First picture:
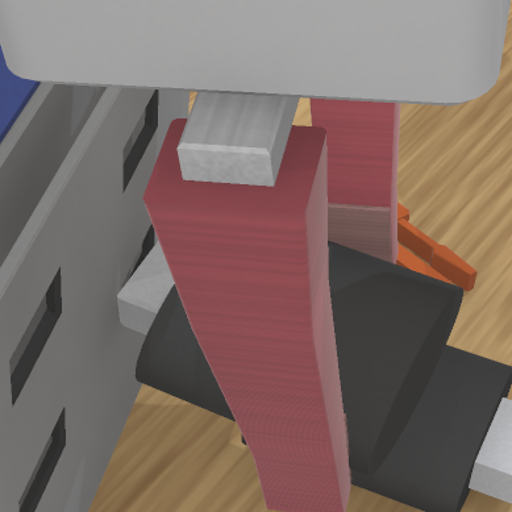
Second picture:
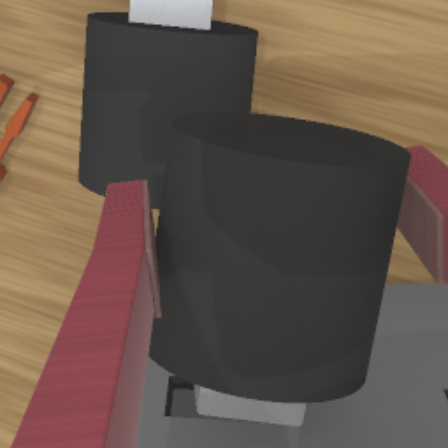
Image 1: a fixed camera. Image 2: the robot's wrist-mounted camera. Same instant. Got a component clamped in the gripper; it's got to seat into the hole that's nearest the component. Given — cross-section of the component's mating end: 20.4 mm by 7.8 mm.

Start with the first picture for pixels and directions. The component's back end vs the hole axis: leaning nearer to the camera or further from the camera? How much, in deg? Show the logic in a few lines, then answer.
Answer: If it were straight, the component would be seen about 78° from end-on
It's seen about 68° from end-on
Its back end leans 78 - 68 = 10° nearer to the camera, so its leading end points further from the camera
Final answer: 10 degrees nearer
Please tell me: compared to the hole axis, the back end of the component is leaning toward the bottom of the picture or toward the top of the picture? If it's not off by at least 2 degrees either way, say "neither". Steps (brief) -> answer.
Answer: Leading end at [144, 274]
50 mm back along its center line: [385, 366]
If it were straight, that would be at [402, 327]
The difference has a component of 41.2 px toward the bottom of the picture
At about 5.47 px/mm, that's 41.2 / 5.47 = 7.5 mm
Its back end leans asin(7.5 / 50) = 9° that way, so its leading end points toward the top of the picture
Final answer: down
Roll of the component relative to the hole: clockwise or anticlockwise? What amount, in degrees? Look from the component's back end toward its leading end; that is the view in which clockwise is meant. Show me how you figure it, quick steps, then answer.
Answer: Across its leading end, its midline runs from [118, 308] to [168, 241]
Matched to the hole, that would run from [118, 303] to [168, 247]
So it's rolled about 9° anticlockwise
Final answer: 9 degrees anticlockwise
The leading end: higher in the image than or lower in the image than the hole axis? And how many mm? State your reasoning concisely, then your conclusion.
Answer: Leading end at [144, 274], hole at [138, 268]
Gap along the axis ≈ 2.6 mm
Pushed straight in, it lands at [131, 271]
Its miss has a component of 4.7 px toward the bottom of the picture
Scale that way ≈ 5.15 px/mm
Offset = 4.7 / 5.15 = 0.9 mm
Final answer: 0.9 mm lower
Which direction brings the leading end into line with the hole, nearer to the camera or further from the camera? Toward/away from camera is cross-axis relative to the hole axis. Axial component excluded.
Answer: further
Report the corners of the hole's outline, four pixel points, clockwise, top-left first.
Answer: [153, 221], [153, 252], [123, 317], [123, 285]
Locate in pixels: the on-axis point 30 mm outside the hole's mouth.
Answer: [287, 298]
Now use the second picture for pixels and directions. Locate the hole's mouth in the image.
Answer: [220, 398]
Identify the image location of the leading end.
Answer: [244, 402]
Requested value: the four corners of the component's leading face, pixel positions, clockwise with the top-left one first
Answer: [194, 380], [288, 391], [298, 426], [198, 414]
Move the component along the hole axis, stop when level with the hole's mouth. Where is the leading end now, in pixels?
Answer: [246, 414]
